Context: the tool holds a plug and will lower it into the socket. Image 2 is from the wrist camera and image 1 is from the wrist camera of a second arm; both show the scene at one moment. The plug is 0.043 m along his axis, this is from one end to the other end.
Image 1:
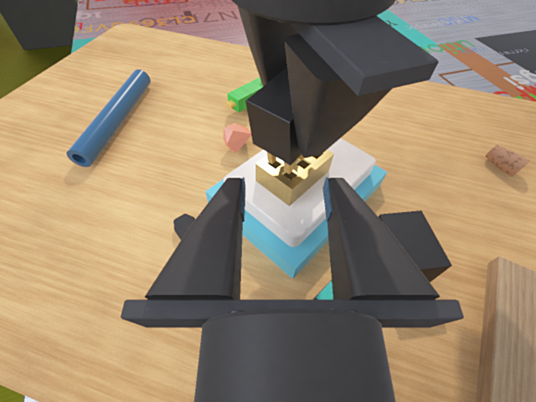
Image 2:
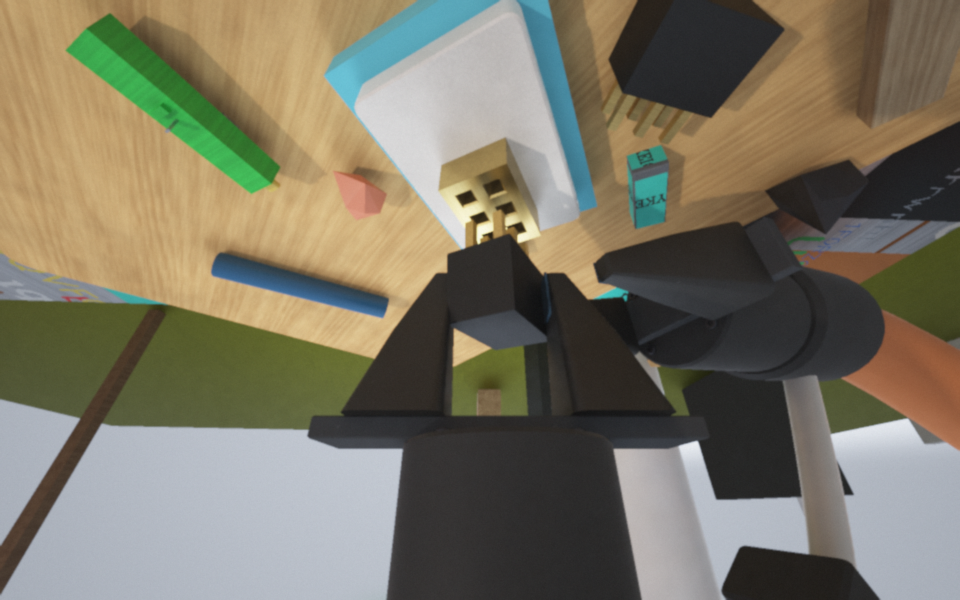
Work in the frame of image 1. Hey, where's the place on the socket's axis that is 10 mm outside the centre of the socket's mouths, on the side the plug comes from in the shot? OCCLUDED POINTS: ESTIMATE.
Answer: (297, 145)

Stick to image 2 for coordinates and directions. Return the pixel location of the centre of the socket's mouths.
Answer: (493, 215)

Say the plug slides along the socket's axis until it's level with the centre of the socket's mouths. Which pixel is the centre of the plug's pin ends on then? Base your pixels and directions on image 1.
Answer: (291, 162)

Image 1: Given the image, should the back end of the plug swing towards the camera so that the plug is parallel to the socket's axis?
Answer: no

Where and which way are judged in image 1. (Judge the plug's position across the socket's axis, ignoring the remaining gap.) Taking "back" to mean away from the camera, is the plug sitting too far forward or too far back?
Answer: too far forward

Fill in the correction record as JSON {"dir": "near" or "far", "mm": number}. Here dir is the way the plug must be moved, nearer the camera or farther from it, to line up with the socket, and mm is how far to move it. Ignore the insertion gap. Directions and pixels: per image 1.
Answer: {"dir": "far", "mm": 3.7}

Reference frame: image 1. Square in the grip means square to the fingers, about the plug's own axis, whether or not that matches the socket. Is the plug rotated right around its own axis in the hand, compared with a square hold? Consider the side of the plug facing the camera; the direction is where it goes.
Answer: yes

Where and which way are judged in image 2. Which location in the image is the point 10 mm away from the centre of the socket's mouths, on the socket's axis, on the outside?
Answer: (493, 232)

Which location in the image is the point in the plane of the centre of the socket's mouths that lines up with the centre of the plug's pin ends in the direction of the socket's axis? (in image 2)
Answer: (497, 221)

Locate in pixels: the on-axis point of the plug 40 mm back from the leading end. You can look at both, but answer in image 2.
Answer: (502, 326)

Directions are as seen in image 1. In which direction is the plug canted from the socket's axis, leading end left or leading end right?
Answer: right

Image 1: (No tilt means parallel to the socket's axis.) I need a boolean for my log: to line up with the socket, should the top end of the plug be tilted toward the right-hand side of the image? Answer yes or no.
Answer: yes

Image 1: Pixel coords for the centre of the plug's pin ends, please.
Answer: (293, 152)

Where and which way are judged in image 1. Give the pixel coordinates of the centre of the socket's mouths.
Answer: (295, 158)

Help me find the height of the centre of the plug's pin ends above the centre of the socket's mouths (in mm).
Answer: 7.7 mm

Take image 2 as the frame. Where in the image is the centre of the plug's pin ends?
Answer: (498, 234)

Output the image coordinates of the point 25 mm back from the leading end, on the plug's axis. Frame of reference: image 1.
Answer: (293, 118)

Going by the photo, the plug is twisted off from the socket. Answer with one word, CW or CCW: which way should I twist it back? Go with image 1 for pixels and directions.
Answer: CW

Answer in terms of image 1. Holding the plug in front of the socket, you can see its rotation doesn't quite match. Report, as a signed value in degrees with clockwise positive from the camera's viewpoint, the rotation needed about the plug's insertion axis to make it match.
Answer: +3.0 degrees

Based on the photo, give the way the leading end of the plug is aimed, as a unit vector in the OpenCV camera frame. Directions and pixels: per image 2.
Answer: [-0.02, -0.91, 0.41]

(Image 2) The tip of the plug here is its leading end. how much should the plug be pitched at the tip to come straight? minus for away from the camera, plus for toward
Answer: -7.9°

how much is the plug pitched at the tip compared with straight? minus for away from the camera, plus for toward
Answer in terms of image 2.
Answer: +7.9°
